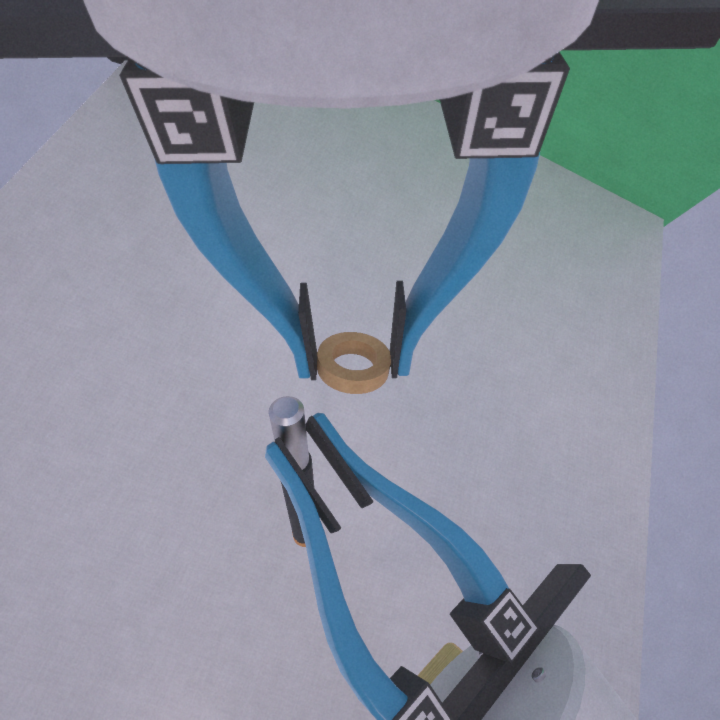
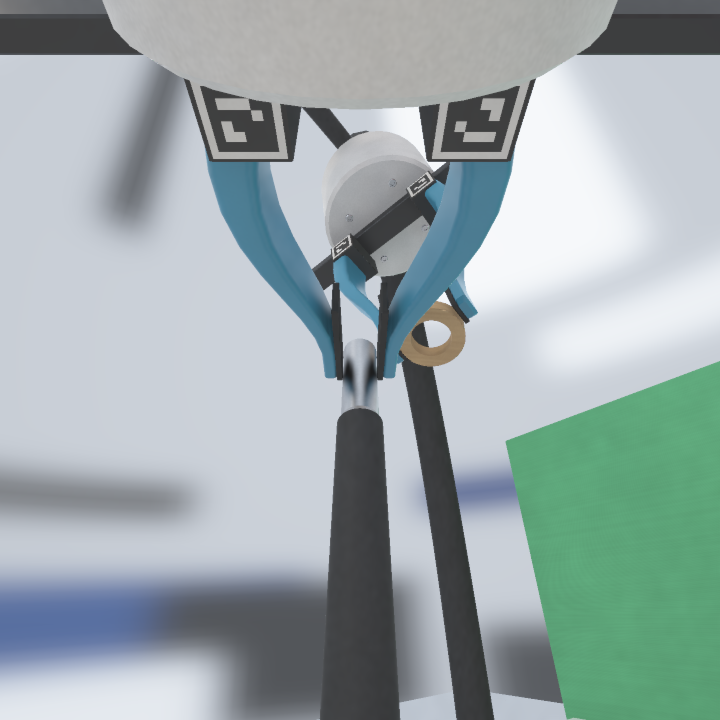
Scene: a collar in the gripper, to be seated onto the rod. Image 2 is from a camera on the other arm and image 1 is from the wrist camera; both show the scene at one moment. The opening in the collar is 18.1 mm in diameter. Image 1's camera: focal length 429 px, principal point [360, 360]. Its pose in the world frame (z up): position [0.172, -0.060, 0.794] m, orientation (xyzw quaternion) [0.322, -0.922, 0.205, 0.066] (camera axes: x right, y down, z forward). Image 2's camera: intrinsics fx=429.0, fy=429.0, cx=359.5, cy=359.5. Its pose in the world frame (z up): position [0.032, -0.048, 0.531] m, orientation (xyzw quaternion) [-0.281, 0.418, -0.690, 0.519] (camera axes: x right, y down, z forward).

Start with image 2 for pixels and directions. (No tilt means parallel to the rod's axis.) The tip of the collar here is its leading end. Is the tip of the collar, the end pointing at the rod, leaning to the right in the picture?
No

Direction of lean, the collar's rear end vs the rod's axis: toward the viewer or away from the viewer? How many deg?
5° away
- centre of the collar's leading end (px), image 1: [353, 368]
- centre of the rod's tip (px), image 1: [286, 407]
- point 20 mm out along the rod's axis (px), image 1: [281, 376]
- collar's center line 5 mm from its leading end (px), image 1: [354, 359]
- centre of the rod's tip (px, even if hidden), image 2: [359, 348]
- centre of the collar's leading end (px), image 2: [431, 338]
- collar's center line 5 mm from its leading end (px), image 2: [431, 333]
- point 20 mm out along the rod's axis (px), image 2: [359, 324]
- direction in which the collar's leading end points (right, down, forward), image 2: [-0.14, 0.55, -0.83]
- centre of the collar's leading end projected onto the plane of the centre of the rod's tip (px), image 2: [432, 343]
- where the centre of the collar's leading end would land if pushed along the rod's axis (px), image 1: [352, 373]
